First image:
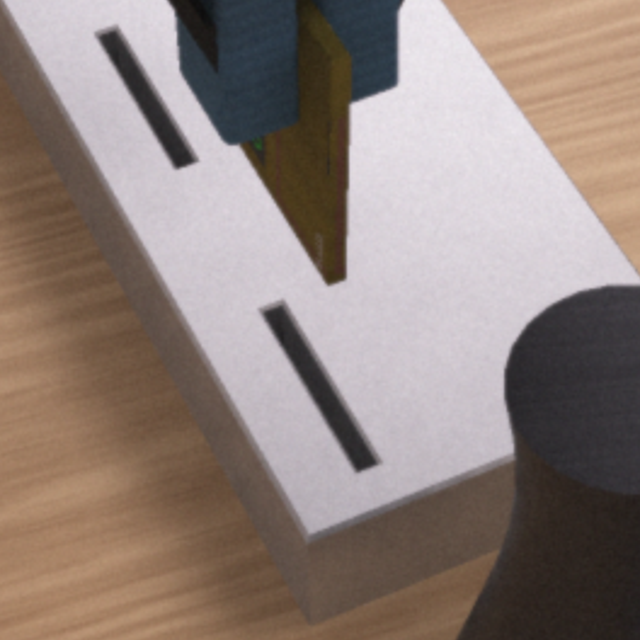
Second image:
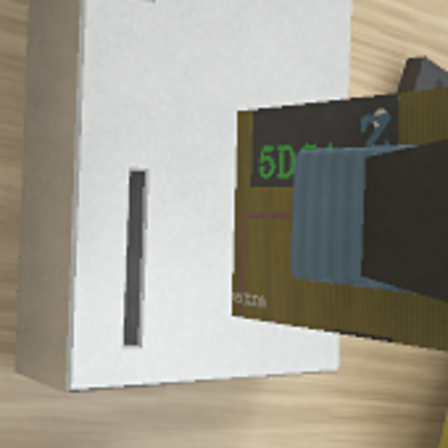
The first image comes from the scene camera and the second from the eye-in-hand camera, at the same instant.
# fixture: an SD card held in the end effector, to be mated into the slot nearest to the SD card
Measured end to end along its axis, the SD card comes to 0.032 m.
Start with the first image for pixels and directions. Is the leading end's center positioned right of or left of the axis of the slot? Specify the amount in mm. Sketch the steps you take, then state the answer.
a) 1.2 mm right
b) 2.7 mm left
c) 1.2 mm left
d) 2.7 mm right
Leading end at (286, 205), slot at (318, 384)
Gap along the axis ≈ 22.7 mm
Pushed straight in, it lands at (292, 339)
Its miss has a component of 24.7 px left
Scale that way ≈ 9.12 px/mm
Offset = 24.7 / 9.12 = 2.7 mm
So: b

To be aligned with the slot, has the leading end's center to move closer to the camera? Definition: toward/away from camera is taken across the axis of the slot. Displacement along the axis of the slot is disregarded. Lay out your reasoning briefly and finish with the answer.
The first image: leading end at (286, 205), slot at (318, 384)
The second image: leading end at (240, 213), slot at (135, 259)
Let g be the gap along the axis, d the offset away from the first image's camera, and s the offset to the right in the first image
s ≈ -2.7 mm
In the first image it looks 18.7 mm out along the axis: 0.61 g + 0.8 d + 0.01 s = 18.7
In the second image it looks -6.8 mm across the axis (down is positive): -0.95 d + 0.31 s = -6.8
Solving: g = 22.5 mm, d = 6.3 mm
So: Yes
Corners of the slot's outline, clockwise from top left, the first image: (262, 309), (281, 302), (378, 461), (357, 470)
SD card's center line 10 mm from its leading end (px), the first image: (286, 138)
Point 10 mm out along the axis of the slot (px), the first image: (317, 327)
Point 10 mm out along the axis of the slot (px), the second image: (176, 264)
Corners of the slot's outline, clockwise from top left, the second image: (131, 170), (146, 171), (139, 346), (125, 347)
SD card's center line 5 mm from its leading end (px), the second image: (268, 214)
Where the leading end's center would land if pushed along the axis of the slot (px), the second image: (137, 209)

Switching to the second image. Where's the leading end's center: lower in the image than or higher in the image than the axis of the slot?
Higher
